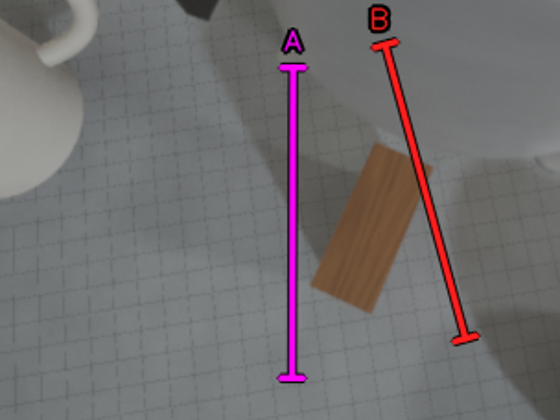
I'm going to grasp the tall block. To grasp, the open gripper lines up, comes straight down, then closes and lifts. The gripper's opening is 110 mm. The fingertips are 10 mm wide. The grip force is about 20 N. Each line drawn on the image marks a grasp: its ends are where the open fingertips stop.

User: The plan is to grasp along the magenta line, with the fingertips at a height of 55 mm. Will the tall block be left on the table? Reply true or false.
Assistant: true
